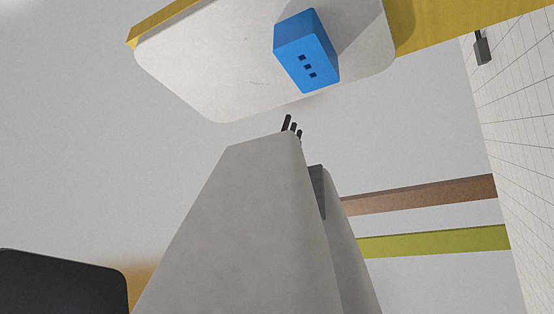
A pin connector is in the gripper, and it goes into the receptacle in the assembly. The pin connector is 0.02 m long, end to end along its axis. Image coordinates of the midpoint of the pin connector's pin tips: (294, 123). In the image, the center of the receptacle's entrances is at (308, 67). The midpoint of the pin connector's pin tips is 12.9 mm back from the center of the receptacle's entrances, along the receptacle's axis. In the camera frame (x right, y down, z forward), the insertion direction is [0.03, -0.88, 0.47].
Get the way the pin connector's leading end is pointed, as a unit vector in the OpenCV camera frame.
[0.28, -0.87, 0.40]
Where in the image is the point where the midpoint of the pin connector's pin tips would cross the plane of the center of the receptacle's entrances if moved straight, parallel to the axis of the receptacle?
(294, 85)
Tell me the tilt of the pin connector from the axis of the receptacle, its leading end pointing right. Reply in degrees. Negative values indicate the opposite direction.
15
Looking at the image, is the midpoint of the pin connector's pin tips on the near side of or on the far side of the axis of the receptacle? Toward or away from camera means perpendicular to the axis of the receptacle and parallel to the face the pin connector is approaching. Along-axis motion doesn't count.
Far side
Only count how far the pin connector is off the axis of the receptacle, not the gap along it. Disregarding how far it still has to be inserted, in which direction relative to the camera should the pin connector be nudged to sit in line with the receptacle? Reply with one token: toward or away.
toward
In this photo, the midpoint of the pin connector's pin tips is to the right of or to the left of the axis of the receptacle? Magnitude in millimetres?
3.7 mm left
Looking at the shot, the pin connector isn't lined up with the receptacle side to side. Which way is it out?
Left
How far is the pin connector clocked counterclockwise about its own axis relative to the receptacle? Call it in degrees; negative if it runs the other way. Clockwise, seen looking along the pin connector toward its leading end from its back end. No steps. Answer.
-1
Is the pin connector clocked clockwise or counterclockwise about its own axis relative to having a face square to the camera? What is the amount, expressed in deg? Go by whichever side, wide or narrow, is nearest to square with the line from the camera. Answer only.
35 degrees counterclockwise
